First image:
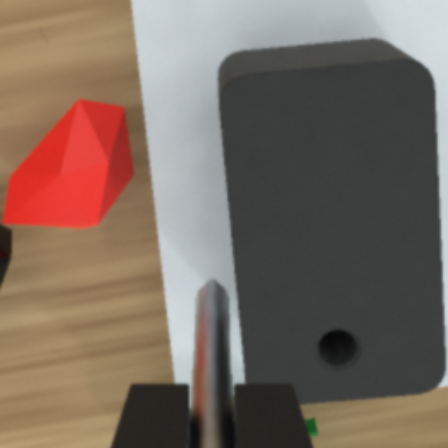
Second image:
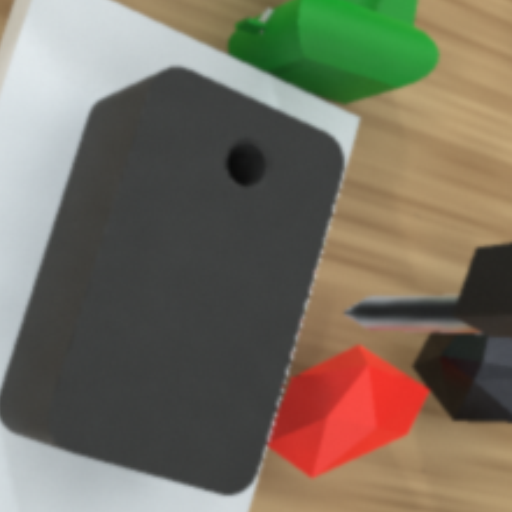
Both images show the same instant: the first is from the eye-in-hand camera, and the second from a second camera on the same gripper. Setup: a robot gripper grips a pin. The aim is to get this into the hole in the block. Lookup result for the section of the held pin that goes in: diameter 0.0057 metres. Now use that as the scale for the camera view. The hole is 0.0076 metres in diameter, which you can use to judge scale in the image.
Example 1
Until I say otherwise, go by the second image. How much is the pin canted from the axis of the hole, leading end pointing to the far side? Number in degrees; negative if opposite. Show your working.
Leading end at x=345, y=312
20 mm back along its center line: x=411, y=313
If it were straight, that would be at x=411, y=312
The difference has a component of 0.2 px to the far side
At about 5.28 px/mm, that's 0.2 / 5.28 = 0.0 mm
Its rear end leans asin(0.0 / 20) = 0° that way
Answer: 0
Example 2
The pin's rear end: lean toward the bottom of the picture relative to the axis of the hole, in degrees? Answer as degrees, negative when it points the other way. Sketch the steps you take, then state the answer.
Leading end at x=345, y=312
20 mm back along its center line: x=411, y=313
If it were straight, that would be at x=411, y=312
The difference has a component of 0.5 px toward the bottom of the picture
At about 6.32 px/mm, that's 0.5 / 6.32 = 0.1 mm
Its rear end leans asin(0.1 / 20) = 0° that way
Answer: 0
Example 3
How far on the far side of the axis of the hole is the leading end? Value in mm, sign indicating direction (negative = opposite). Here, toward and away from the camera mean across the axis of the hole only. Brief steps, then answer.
The second image: leading end at x=345, y=312, hole at x=248, y=164
The first image: leading end at x=212, y=279, hole at x=337, y=349
Let g be the gap along the axis, d the offset away from the second image's camera, and s the offset downward in the second image
s ≈ 27.2 mm
In the second image it looks 10.3 mm out along the axis: 0.46 g + 0.88 d - 0.13 s = 10.3
In the first image it looks -18.0 mm across the axis (right is positive): -0.97 d - 0.23 s = -18.0
Solving: g = 6.9 mm, d = 12.1 mm
Answer: 12.1
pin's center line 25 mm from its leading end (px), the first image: x=212, y=342
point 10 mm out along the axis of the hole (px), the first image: x=345, y=375
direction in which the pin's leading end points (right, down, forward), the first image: [0.00, -0.22, 0.98]
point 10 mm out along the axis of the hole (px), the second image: x=275, y=157
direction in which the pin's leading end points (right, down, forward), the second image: [-0.47, 0.00, 0.88]
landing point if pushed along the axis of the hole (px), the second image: x=325, y=312
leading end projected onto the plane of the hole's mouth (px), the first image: x=212, y=265
